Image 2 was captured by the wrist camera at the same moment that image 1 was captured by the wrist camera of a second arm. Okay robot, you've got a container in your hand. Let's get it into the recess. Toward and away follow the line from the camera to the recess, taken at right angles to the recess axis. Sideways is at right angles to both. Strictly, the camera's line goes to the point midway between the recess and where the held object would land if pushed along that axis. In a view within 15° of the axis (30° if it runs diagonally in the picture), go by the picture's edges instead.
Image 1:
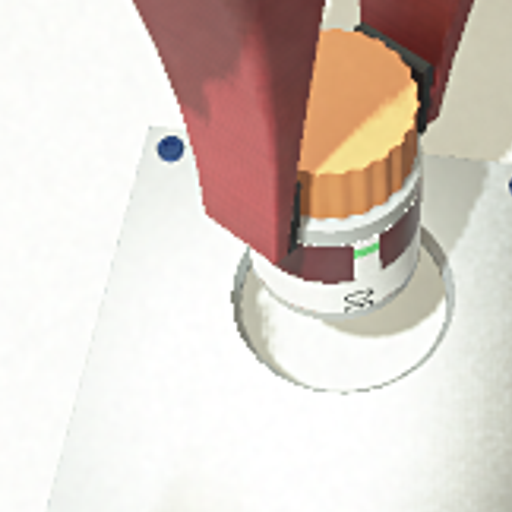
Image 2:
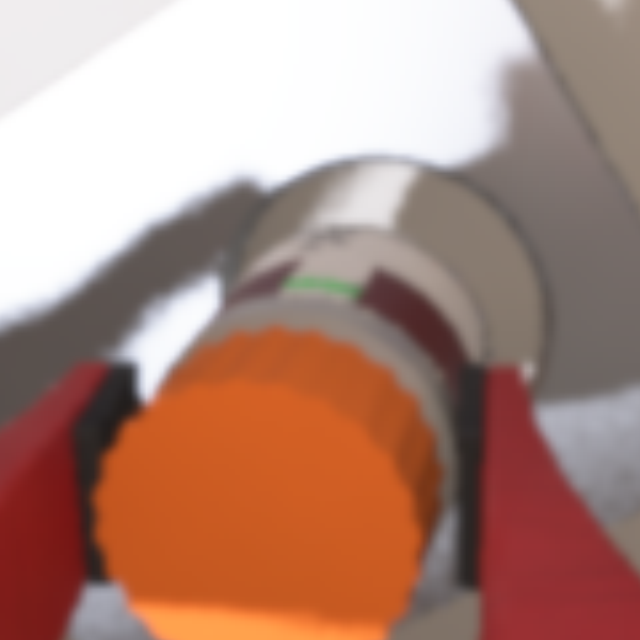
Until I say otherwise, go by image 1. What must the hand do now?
It's lined up and straight, so guide it straight in.
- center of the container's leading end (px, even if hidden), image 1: x=335, y=251
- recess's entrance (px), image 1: x=343, y=292
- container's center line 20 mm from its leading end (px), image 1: x=331, y=185
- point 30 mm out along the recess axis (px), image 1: x=337, y=196
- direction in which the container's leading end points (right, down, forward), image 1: [0.03, 0.61, 0.79]
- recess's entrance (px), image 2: x=383, y=320
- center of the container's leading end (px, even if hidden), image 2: x=362, y=347
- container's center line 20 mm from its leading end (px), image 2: x=319, y=422
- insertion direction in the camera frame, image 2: [0.15, -0.36, 0.92]
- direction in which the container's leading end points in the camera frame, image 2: [0.16, -0.36, 0.92]
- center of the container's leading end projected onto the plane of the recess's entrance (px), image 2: x=383, y=310
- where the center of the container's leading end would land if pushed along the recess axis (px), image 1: x=337, y=288
